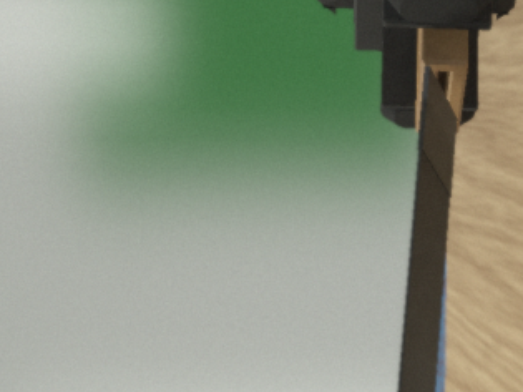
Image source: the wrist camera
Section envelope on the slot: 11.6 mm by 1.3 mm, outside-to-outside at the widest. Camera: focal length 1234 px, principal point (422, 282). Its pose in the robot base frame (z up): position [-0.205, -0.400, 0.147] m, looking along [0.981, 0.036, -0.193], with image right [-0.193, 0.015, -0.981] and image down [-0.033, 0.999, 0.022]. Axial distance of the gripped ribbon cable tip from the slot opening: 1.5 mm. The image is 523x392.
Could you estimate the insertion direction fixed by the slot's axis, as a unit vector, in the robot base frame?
[0.42, -0.90, -0.11]

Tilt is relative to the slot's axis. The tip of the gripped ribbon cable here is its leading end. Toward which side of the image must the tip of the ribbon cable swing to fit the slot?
Left

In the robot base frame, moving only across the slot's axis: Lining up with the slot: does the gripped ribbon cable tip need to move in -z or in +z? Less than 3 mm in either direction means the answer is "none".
none

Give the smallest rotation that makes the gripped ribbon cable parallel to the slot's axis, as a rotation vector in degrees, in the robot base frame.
[-3, -2, 1]

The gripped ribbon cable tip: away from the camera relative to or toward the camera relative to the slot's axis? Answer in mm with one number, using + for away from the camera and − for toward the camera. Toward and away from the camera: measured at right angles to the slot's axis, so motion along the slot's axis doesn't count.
-4.1

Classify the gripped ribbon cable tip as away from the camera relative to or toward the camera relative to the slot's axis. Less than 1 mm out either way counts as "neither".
toward

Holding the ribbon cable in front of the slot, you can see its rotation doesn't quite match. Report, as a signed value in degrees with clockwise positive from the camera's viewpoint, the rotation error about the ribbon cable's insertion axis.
-19 degrees

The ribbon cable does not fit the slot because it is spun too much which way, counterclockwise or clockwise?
counterclockwise

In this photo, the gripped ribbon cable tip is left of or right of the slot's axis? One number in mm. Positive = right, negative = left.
0.0

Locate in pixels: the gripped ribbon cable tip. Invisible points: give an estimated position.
(441, 92)

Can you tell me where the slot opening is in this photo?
(440, 101)

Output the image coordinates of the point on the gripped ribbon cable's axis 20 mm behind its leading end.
(427, 260)

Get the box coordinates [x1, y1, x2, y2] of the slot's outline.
[432, 72, 450, 127]

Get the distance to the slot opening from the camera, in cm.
14.0 cm

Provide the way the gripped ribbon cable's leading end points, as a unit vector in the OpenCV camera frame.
[0.08, -0.92, 0.38]

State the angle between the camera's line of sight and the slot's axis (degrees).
58

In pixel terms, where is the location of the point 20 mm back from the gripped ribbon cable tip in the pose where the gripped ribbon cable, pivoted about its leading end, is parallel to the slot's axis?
(440, 259)

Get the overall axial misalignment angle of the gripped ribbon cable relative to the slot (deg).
4
